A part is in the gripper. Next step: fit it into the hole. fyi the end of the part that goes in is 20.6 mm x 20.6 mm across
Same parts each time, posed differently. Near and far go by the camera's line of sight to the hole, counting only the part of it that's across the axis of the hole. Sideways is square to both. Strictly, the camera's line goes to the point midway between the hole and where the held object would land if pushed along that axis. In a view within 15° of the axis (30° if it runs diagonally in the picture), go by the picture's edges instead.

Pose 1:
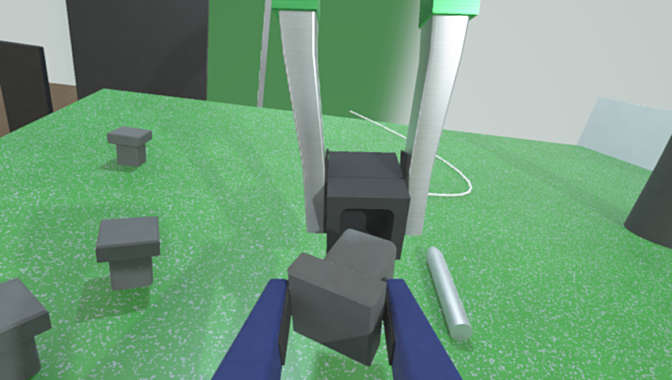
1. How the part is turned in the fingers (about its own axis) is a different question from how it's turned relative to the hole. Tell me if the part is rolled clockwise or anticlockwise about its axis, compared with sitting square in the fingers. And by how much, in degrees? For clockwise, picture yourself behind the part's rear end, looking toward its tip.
Clockwise, 0.2°
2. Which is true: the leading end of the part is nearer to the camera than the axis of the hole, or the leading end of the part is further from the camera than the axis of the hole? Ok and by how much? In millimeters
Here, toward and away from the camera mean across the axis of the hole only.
Further, 0.4 mm
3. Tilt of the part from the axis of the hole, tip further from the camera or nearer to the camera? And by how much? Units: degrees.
Further, 5.2°
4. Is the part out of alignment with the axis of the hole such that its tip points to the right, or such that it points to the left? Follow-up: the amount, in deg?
Right, 26.8°
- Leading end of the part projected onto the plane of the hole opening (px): (365,231)
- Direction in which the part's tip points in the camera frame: [0.46, -0.45, 0.76]

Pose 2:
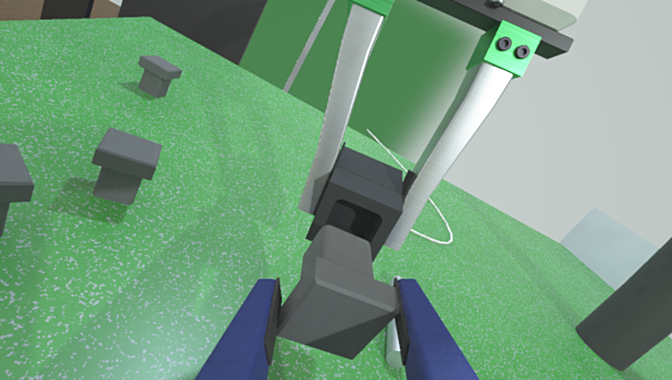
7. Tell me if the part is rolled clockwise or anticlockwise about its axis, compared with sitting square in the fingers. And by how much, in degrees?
Clockwise, 28.7°
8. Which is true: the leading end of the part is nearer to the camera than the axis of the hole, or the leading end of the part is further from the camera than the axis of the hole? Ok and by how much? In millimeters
Nearer, 0.8 mm
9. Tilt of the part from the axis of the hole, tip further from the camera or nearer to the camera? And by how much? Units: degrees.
Nearer, 2.1°
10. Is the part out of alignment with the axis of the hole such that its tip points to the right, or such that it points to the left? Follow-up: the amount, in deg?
Left, 10.0°
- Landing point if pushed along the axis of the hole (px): (343,222)
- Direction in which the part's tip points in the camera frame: [0.00, -0.53, 0.85]

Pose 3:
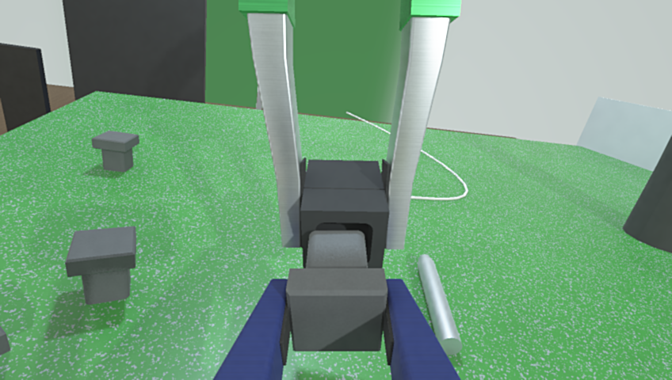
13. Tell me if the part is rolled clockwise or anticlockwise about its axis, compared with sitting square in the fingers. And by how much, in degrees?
0.0°
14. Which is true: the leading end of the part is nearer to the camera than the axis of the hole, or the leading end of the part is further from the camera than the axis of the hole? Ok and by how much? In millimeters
Further, 0.1 mm
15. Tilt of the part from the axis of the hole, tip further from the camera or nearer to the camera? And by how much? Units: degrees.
0.0°
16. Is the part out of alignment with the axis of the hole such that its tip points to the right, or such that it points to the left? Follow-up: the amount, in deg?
0.0°
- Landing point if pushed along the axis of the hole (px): (336,245)
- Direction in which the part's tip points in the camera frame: [0.00, -0.53, 0.85]

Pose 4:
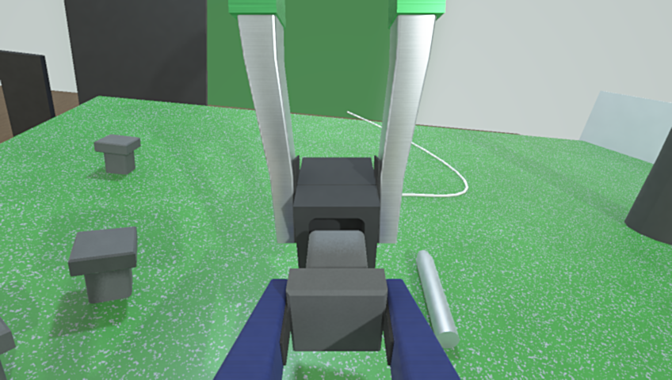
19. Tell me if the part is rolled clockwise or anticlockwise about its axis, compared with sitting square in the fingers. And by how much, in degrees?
0.0°
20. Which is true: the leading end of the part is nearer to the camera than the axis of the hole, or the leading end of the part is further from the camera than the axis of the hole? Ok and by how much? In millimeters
0.0 mm
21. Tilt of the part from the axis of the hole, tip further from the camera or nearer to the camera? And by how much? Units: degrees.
0.0°
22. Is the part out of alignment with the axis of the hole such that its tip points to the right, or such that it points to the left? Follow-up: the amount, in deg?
0.0°
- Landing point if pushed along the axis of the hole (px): (336,239)
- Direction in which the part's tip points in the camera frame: [0.00, -0.53, 0.85]

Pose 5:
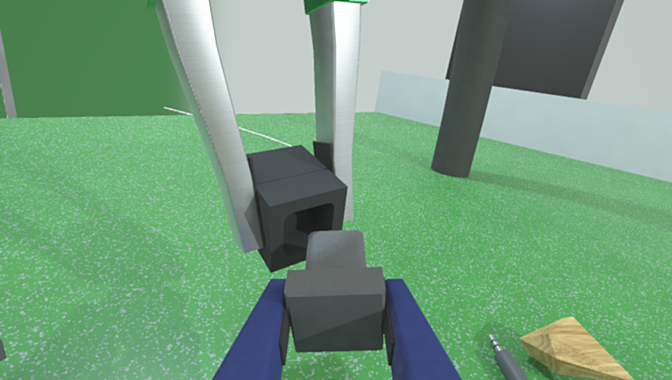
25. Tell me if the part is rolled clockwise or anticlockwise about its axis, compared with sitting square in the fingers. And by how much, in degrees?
Anticlockwise, 2.8°
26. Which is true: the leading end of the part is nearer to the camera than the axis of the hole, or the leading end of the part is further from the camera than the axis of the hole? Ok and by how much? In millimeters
Further, 5.5 mm
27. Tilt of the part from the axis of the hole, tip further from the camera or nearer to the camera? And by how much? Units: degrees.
Further, 18.6°
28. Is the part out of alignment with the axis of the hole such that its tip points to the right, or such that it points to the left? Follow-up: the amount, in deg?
Right, 26.4°
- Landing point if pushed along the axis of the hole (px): (320,232)
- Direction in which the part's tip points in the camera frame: [0.00, -0.53, 0.85]

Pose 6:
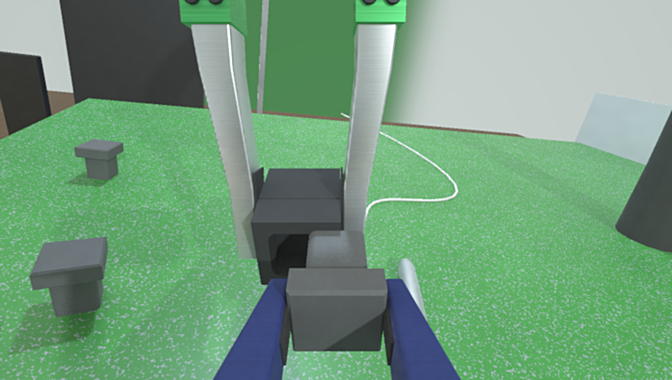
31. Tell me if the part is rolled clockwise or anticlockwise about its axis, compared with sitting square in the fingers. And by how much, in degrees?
0.0°
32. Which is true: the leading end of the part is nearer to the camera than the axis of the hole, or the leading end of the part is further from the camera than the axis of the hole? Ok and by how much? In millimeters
Nearer, 3.5 mm
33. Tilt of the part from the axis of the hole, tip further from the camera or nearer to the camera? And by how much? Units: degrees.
0.0°
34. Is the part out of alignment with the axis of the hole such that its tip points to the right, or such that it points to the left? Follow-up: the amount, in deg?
0.0°
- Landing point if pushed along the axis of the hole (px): (336,251)
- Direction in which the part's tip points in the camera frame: [0.00, -0.53, 0.85]

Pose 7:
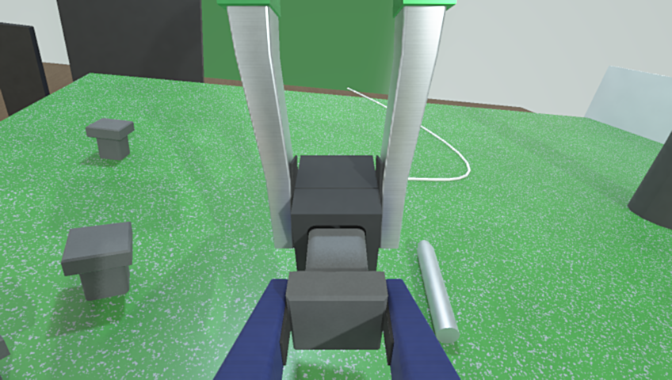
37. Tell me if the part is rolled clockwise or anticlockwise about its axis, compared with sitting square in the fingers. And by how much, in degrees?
0.0°
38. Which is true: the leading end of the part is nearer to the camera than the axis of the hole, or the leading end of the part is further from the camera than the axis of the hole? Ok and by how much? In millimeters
Nearer, 0.2 mm
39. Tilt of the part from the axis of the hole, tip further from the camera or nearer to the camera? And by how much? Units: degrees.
Nearer, 0.1°
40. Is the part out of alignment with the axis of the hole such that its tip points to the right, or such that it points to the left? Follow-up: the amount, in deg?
0.0°
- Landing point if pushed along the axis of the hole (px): (336,245)
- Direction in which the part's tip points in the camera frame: [0.00, -0.59, 0.80]

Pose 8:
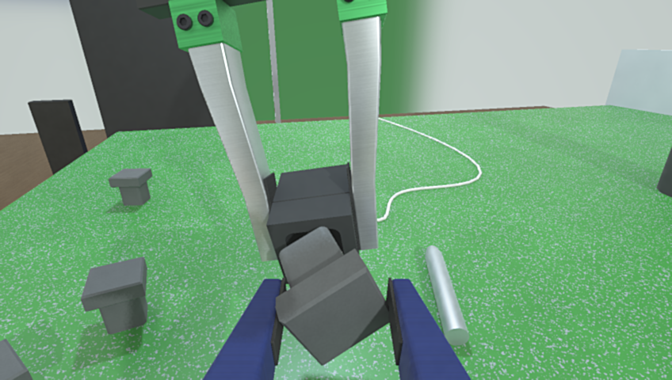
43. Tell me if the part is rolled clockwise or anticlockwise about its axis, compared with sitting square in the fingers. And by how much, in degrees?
Anticlockwise, 24.2°
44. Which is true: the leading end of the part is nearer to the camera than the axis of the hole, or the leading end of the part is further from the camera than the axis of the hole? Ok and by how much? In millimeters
Nearer, 3.6 mm
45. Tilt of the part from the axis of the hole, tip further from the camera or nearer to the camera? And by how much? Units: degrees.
Further, 5.2°
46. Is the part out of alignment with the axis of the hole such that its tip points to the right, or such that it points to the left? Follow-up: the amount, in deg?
Left, 20.1°
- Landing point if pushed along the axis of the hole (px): (313,245)
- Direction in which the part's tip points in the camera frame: [-0.35, -0.45, 0.82]
